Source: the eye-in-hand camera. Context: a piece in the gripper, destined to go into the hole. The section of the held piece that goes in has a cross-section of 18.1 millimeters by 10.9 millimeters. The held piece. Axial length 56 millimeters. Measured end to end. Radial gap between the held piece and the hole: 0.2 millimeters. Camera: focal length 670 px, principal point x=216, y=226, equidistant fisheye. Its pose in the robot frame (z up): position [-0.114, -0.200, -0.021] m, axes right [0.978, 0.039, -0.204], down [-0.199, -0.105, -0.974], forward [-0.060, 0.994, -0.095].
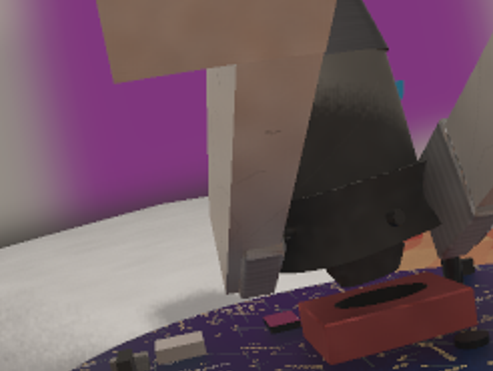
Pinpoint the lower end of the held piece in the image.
x=371, y=276
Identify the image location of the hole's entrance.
x=381, y=295
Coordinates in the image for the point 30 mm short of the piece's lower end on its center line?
x=328, y=121
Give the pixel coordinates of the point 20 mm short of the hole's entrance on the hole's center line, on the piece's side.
x=362, y=189
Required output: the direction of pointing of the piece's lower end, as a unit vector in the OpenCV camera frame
[0.28, 0.96, 0.05]
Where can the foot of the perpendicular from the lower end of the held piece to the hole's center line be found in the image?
x=378, y=277
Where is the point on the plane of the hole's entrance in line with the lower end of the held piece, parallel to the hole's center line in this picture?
x=374, y=294
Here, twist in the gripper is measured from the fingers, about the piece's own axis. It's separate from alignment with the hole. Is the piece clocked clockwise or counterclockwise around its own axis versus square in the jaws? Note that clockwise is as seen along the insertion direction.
counterclockwise
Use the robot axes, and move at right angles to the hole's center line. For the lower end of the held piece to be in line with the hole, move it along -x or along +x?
+x
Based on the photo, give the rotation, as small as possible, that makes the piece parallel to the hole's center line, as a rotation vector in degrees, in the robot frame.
[2, 4, 0]
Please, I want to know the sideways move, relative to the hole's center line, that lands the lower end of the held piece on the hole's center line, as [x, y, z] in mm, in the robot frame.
[1.0, -2.0, 0.0]
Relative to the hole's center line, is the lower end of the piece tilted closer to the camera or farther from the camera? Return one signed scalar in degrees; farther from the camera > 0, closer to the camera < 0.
-2
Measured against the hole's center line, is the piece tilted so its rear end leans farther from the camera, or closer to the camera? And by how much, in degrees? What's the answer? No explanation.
farther, 2 degrees
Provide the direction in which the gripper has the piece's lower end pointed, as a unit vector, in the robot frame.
[0.08, -0.04, -1.00]
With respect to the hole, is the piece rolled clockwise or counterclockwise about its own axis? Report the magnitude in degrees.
counterclockwise, 24 degrees
